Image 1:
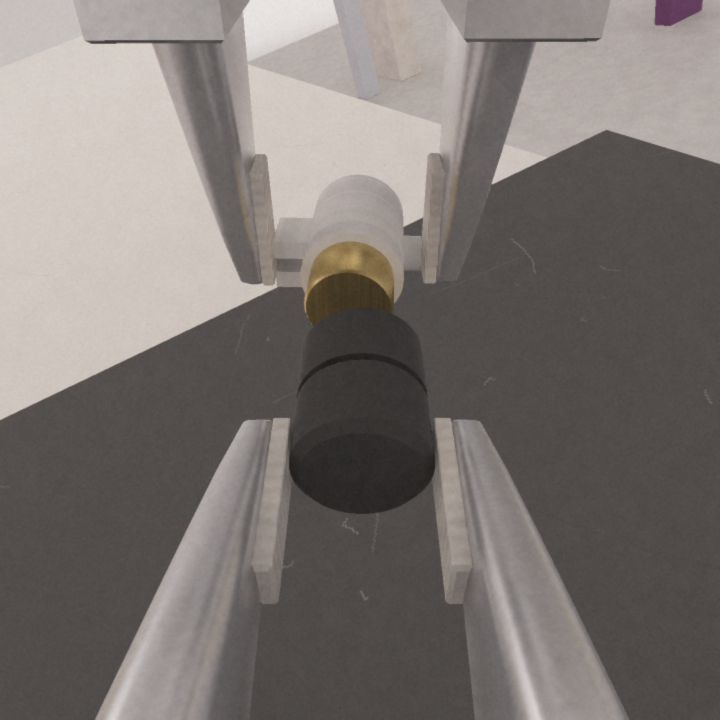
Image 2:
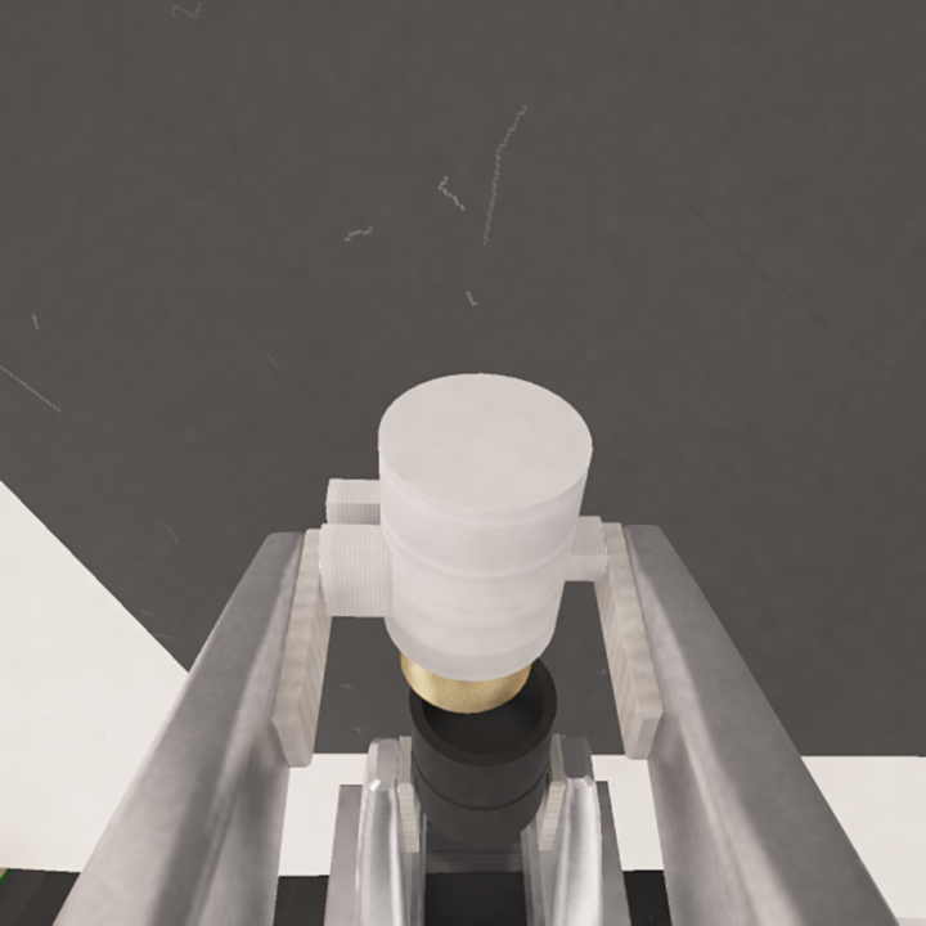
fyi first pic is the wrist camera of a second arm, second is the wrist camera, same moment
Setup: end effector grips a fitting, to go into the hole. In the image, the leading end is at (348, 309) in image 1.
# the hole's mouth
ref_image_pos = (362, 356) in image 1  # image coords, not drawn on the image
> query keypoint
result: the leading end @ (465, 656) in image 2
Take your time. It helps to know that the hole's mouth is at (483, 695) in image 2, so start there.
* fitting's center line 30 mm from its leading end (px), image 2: (482, 468)
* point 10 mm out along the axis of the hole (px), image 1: (362, 319)

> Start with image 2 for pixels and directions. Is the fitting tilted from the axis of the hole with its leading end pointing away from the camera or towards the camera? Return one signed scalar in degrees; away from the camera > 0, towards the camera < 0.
0
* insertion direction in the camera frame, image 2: [0.00, 0.75, 0.66]
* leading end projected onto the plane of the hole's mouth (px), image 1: (347, 349)

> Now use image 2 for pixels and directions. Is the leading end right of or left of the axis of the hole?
left
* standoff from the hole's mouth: 11 mm
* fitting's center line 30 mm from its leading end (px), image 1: (357, 226)
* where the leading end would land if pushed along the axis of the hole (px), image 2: (465, 706)

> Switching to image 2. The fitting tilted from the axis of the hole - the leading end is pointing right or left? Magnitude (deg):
left, 3°

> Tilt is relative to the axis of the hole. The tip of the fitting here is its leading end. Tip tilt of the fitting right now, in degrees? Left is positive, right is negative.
+3°

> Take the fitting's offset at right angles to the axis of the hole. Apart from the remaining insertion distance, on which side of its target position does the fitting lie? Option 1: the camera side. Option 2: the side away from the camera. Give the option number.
1

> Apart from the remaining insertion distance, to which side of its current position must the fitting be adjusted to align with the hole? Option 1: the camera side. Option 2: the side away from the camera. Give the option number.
2
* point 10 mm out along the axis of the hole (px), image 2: (484, 650)

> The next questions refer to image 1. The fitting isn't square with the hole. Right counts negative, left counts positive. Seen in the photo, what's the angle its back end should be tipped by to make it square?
3°

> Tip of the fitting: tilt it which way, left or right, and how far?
3° to the right
